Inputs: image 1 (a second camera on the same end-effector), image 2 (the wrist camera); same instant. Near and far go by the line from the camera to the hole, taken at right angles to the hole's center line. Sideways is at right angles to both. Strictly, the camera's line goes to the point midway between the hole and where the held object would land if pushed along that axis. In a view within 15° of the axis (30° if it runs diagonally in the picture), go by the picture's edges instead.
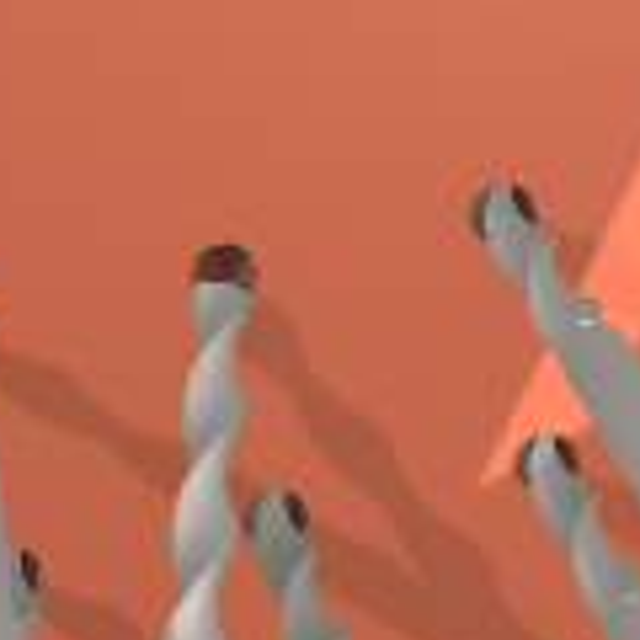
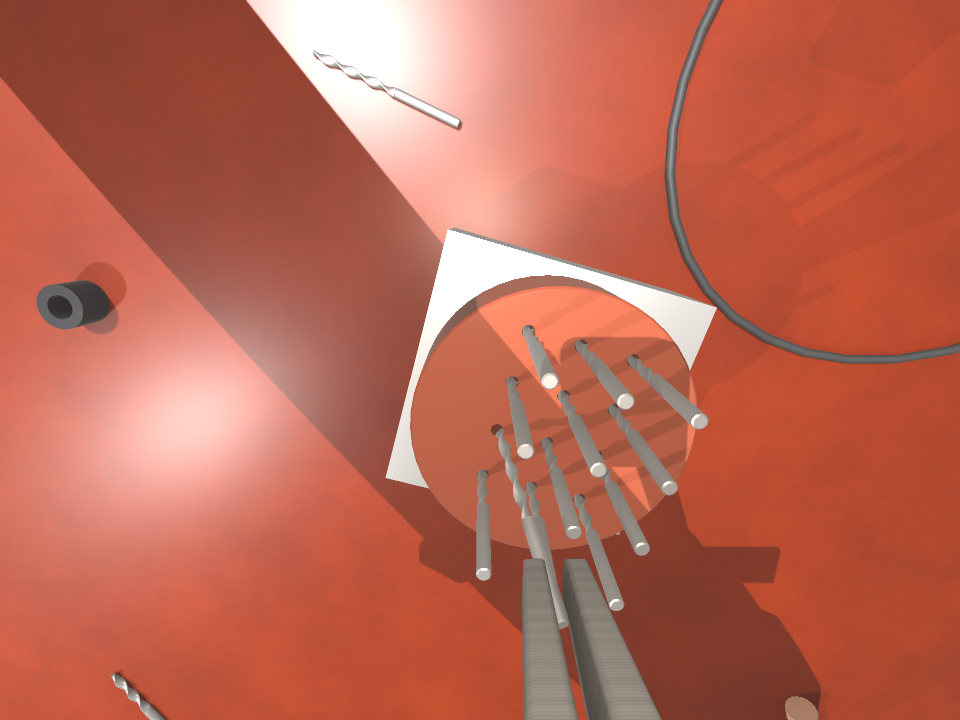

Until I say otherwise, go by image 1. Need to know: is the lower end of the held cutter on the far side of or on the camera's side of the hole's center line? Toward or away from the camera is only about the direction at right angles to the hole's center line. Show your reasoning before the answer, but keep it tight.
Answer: Image 1: leading end at (223, 293), hole at (224, 274)
Image 2: leading end at (499, 432), hole at (497, 429)
Let g be the gap along the axis, d the offset away from image 1's camera, and s the offset to the right in image 1
s ≈ -0.4 mm
In image 1 it looks 1.0 mm out along the axis: 0.43 g + 0.9 d = 1.0
In image 2 it looks 0.8 mm across the axis (right is positive): 0.97 d + 0.24 s = 0.8
Solving: g = 0.4 mm, d = 0.9 mm
=> far side

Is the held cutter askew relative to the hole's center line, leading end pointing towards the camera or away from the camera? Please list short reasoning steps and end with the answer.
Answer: Leading end at (223, 293)
20 mm back along its center line: (204, 555)
If it were straight, that would be at (281, 460)
The difference has a component of 80.9 px away from the camera
At about 17.45 px/mm, that's 80.9 / 17.45 = 4.6 mm
Its tail end leans asin(4.6 / 20) = 13° that way, so its leading end points towards the camera
=> towards

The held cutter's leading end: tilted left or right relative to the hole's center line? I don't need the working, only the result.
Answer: right
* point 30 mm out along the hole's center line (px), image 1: (317, 539)
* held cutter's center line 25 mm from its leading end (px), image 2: (520, 495)
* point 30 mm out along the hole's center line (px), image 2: (501, 481)
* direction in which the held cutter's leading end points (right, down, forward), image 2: [-0.19, -0.56, 0.81]
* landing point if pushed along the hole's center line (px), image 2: (499, 431)
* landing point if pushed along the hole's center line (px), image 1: (222, 290)

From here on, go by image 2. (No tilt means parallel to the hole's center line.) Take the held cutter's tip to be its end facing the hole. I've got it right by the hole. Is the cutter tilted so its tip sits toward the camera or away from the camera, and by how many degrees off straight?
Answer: Tip toward the camera, 19°

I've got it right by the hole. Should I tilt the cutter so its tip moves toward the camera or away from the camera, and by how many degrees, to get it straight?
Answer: Tip away from the camera, 19°
